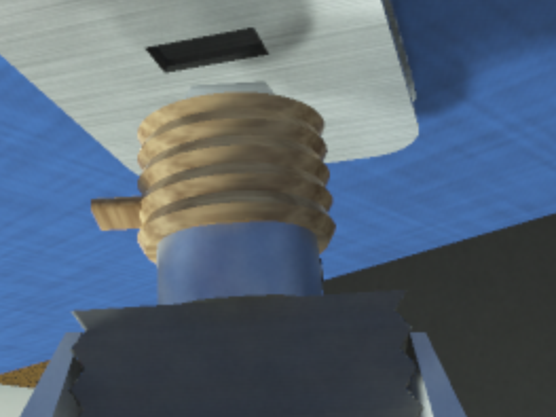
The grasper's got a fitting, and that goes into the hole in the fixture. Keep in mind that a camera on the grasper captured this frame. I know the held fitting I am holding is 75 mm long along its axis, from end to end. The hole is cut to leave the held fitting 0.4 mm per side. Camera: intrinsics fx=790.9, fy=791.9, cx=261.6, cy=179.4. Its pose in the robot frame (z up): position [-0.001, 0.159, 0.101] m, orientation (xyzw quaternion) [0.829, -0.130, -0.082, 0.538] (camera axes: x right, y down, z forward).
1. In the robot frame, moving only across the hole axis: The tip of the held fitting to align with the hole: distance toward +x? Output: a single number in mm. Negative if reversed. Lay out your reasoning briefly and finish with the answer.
Move to the right ≈ -4.6 mm, along [0.93, -0.36, 0.00]
Move away from the viewer ≈ -1.9 mm, along [-0.36, -0.93, 0.00]
x: -4.6 × 0.93 + -1.9 × -0.36 = -3.6 mm
=> -3.6
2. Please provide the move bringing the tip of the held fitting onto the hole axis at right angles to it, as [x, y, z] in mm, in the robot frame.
[-3.6, 3.4, 0.0]
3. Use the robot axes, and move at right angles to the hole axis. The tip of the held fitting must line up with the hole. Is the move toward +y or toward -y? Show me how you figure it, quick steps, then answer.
Move to the right ≈ -4.6 mm, along [0.93, -0.36, 0.00]
Move away from the viewer ≈ -1.9 mm, along [-0.36, -0.93, 0.00]
y: -4.6 × -0.36 + -1.9 × -0.93 = 3.4 mm
=> +y
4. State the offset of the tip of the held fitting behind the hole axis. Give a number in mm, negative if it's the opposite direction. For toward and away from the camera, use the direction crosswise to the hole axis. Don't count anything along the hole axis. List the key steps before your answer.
Tip at (229, 90), hole at (207, 51)
Gap along the axis ≈ 7.9 mm
Pushed straight in, it lands at (229, 57)
Its miss has a component of 5.1 px away from the viewer
Scale that way ≈ 2.72 px/mm
Offset = 5.1 / 2.72 = 1.9 mm
=> 1.9
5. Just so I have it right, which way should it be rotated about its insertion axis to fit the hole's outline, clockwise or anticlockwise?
Anticlockwise
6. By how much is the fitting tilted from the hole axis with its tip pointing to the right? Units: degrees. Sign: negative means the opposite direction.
-3
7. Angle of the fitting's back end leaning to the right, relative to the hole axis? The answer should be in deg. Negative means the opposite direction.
3
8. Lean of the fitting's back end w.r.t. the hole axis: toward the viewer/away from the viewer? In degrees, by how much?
1° toward
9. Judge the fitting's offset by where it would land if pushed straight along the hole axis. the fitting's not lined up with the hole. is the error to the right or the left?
to the right
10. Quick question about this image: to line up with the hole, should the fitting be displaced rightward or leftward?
It should be displaced leftward.
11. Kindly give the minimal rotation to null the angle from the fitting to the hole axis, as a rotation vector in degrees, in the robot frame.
[0, -4, 0]
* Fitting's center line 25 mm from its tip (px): (235, 205)
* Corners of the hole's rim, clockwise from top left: (150, 49), (250, 30), (263, 52), (167, 70)
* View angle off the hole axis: 57°
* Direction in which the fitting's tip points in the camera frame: [-0.06, -0.90, 0.42]
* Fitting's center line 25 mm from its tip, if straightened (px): (227, 206)
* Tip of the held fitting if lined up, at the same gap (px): (206, 84)
